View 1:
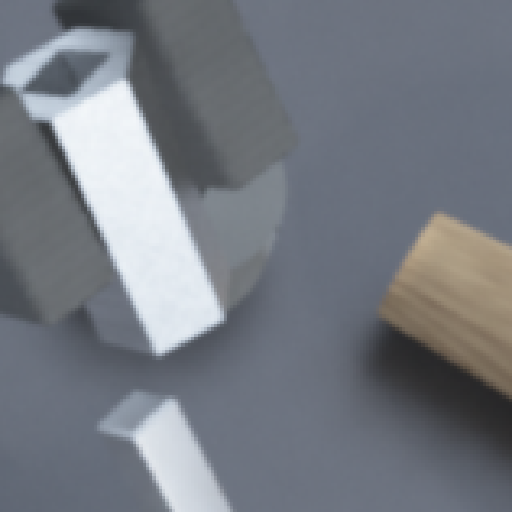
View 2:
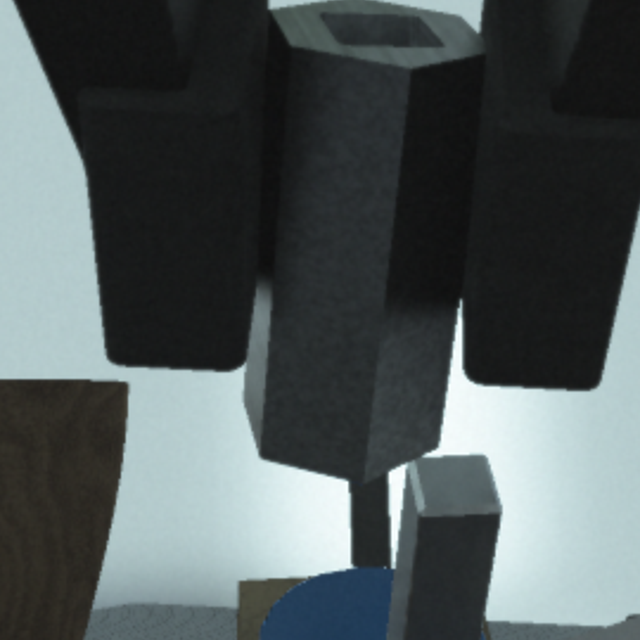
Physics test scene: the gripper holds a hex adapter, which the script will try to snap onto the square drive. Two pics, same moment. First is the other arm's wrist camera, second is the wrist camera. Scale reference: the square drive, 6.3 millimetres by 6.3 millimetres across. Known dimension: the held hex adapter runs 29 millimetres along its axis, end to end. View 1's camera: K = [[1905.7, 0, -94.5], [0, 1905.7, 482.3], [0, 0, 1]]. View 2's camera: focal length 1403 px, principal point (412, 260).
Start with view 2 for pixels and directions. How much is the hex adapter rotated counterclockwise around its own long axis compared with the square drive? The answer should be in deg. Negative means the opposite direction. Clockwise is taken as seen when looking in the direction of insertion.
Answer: 5
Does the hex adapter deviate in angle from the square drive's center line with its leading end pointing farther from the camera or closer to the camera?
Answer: Closer
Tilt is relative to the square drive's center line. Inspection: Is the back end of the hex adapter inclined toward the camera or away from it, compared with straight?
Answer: The back end is inclined 9° away from the camera.
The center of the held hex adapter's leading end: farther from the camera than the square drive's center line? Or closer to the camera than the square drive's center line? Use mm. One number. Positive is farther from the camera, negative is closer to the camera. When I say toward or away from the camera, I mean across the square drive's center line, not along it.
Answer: -2.4
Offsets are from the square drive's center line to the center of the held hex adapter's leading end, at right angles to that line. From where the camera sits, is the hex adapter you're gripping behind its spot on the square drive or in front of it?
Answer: In front
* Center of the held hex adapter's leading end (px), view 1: (167, 308)
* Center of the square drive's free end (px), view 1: (134, 411)
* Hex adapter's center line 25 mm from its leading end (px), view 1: (80, 109)
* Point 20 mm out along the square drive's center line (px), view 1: (50, 250)
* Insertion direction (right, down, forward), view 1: [0.46, 0.75, 0.48]
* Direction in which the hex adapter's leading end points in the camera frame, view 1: [0.40, 0.68, 0.61]
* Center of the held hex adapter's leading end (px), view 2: (339, 427)
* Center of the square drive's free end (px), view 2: (454, 479)
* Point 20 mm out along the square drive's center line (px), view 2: (485, 259)
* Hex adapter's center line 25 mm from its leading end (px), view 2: (374, 93)
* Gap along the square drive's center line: 6.0 mm
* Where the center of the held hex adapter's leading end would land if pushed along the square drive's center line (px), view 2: (334, 489)
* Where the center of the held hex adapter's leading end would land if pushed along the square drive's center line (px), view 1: (190, 355)
